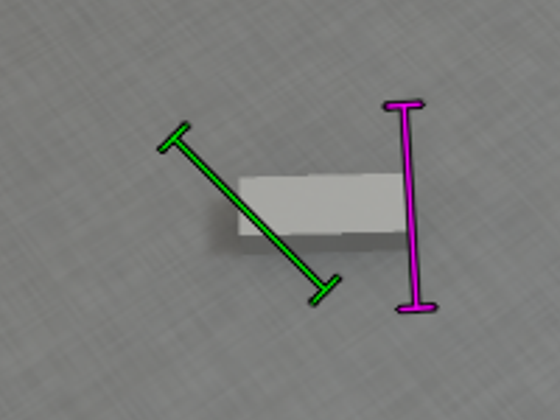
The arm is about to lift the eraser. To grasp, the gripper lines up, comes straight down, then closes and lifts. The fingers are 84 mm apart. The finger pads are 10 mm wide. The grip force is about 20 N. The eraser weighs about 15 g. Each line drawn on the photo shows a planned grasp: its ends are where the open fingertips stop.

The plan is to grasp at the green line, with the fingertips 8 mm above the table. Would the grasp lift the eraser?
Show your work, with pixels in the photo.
Open fingertips: [173, 137] and [325, 290]
Way in: clear.
The fingers overlap it by 5 mm from their tips.
They meet a corner or a slope.
That's too steep for friction to hold.
Answer: No
